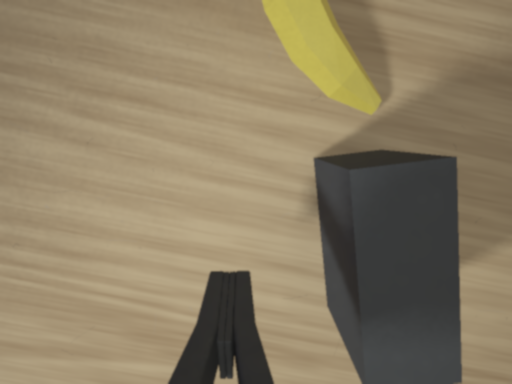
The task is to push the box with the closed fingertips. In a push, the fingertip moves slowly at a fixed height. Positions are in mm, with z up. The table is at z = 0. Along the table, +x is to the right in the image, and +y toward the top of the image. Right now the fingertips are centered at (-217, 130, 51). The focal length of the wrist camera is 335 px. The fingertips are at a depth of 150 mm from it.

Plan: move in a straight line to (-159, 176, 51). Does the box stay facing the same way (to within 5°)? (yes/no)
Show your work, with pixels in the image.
The push goes from (230, 287) to (364, 186).
In the image, it goes mostly right.
The center of mass is at (375, 251). Projected to the push's height, it's at (387, 262).
The push's line passes above the center of mass.
Pushing right, above the center of mass, turns it clockwise.
Answer: no

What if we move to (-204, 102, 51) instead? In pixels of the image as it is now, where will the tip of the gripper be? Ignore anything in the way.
(259, 346)

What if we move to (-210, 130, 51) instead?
(246, 287)

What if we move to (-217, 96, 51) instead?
(231, 357)

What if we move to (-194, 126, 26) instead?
(277, 274)

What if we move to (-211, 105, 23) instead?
(245, 308)

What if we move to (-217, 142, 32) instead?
(231, 248)
